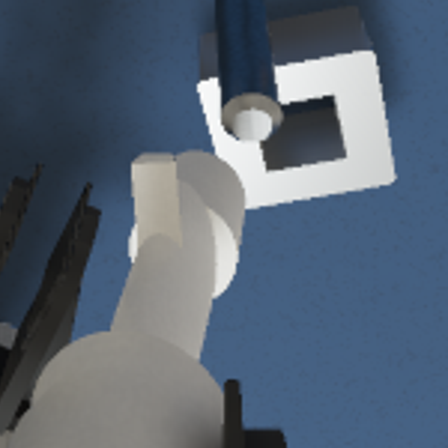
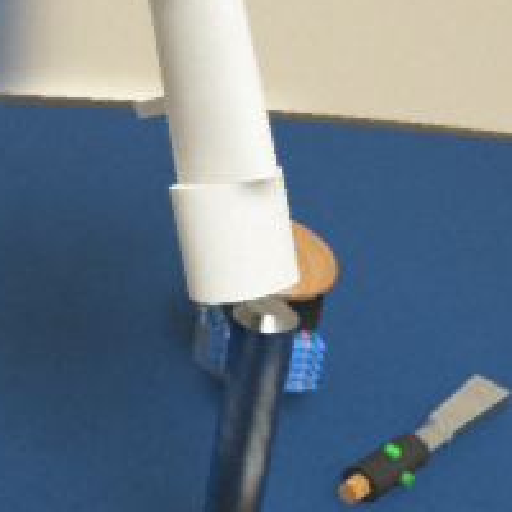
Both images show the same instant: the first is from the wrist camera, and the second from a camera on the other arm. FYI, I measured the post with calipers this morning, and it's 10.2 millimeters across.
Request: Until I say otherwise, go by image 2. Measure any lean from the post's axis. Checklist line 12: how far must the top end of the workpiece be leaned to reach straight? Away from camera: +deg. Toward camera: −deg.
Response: -12°

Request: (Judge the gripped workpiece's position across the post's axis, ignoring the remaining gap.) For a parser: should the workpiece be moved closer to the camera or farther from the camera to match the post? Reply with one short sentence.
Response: It should be moved farther from the camera.

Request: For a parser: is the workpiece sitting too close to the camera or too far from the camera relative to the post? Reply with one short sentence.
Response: It is too close to the camera.

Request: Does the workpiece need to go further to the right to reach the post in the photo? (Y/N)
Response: Y

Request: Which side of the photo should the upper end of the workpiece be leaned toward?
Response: The right.
